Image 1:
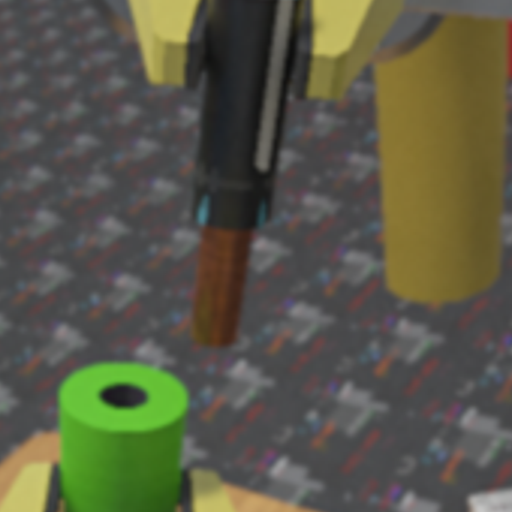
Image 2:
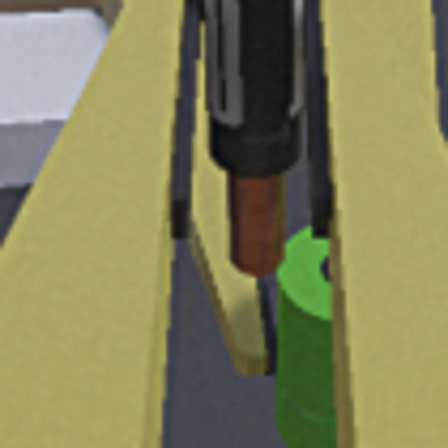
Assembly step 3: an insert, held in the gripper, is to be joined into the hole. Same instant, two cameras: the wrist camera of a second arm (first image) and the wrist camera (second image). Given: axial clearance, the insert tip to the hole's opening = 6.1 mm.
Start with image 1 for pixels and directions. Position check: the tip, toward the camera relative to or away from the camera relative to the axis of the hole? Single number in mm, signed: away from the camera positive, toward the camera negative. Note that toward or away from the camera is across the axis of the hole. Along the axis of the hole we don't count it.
3.8

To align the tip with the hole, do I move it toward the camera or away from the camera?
toward

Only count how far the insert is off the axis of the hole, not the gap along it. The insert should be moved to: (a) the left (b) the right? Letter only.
a

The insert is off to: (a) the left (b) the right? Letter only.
b

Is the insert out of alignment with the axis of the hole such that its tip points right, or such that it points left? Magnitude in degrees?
left, 1.4°
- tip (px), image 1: (213, 337)
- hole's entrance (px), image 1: (123, 395)
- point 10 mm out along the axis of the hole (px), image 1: (126, 315)
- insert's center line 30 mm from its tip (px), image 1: (251, 43)
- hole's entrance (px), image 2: (349, 269)
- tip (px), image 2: (257, 256)
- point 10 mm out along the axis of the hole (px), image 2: (354, 196)
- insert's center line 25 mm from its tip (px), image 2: (253, 49)
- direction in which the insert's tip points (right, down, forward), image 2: [0.01, 0.79, 0.62]
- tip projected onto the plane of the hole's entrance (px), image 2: (256, 301)
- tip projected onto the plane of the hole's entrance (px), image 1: (208, 384)

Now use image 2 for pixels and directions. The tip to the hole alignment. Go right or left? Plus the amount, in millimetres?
right, 9.1 mm

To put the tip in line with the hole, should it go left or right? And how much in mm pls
right, 9.1 mm
